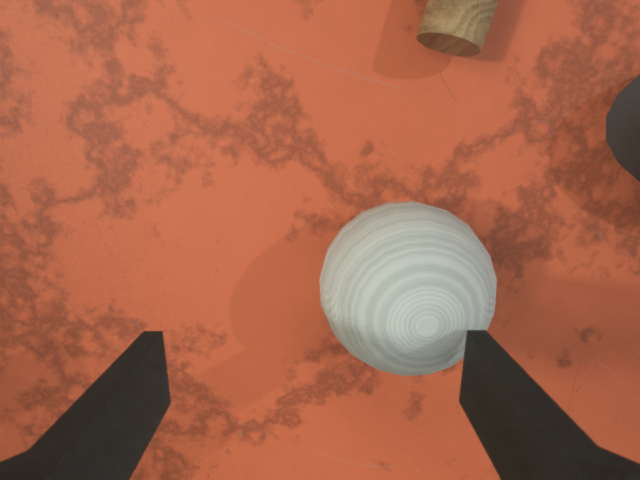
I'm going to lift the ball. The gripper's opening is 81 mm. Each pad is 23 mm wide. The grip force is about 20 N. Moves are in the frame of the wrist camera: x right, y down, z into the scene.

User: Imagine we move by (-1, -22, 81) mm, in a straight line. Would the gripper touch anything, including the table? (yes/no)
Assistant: yes
